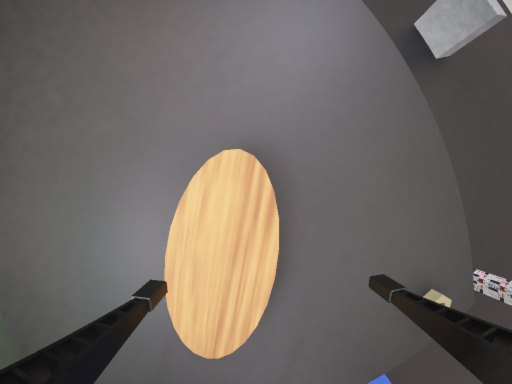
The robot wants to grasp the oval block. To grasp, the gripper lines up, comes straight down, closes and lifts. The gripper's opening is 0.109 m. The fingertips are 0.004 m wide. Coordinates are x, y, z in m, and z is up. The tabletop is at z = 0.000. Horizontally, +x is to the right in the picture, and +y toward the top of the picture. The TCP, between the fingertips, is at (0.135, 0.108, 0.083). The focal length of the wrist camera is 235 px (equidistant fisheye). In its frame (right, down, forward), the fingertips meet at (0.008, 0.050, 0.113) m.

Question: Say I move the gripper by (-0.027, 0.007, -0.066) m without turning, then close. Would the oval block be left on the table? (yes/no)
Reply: no

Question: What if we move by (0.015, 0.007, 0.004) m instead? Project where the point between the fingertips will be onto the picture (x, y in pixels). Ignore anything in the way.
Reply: (303, 279)

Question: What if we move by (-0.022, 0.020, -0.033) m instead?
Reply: (232, 239)
